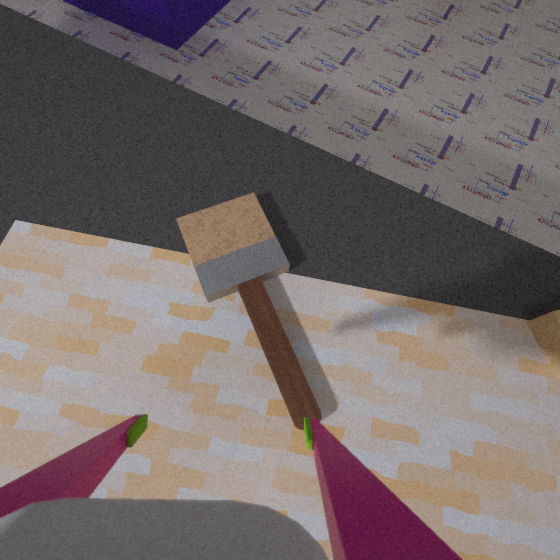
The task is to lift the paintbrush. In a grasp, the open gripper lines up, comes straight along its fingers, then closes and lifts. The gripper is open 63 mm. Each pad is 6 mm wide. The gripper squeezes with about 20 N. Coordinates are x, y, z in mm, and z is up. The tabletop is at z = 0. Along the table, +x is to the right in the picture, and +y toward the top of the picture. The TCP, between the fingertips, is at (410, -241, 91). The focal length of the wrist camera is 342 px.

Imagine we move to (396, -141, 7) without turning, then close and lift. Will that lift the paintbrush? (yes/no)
yes

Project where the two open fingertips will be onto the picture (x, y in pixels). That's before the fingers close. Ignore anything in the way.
(187, 275) and (272, 277)
